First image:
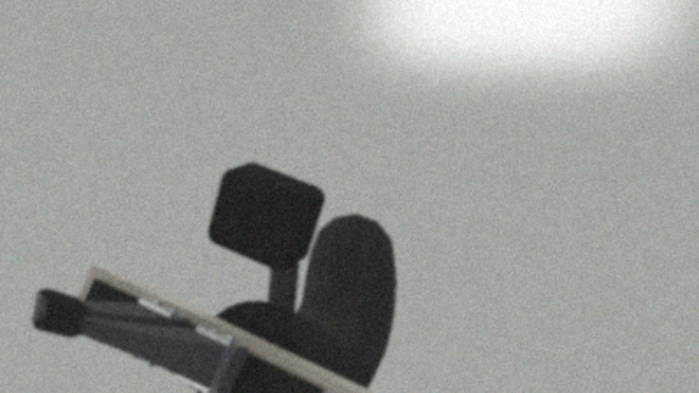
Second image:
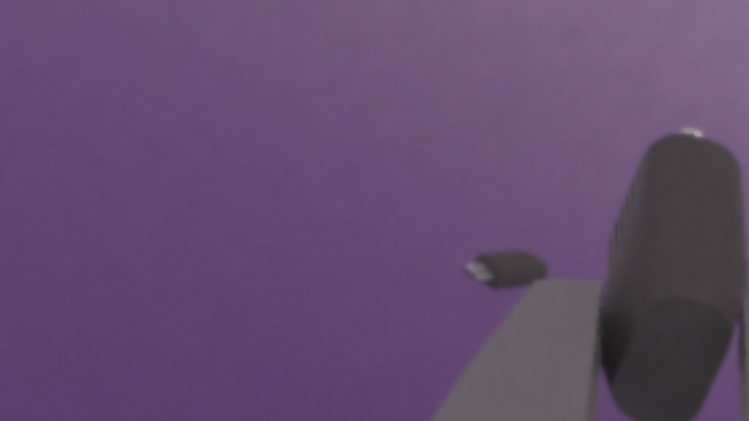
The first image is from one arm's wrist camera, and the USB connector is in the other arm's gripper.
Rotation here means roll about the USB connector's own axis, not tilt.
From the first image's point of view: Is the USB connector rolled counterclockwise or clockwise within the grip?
counterclockwise
